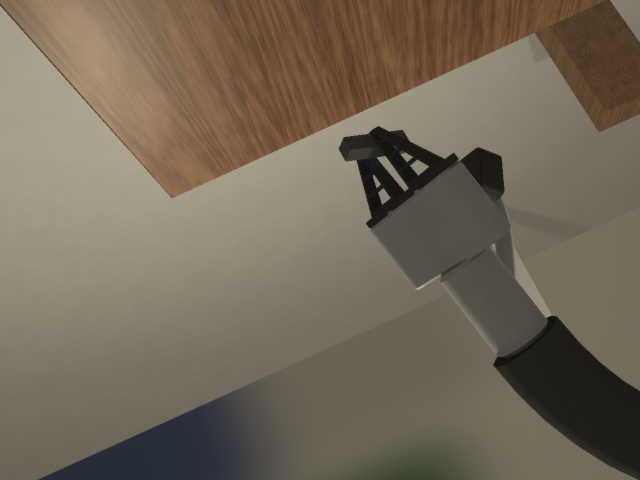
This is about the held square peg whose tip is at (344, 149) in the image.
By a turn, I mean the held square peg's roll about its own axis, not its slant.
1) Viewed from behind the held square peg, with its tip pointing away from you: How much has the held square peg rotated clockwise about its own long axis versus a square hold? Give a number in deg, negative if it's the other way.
+14
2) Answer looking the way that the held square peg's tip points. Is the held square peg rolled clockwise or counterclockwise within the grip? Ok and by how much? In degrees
14° clockwise
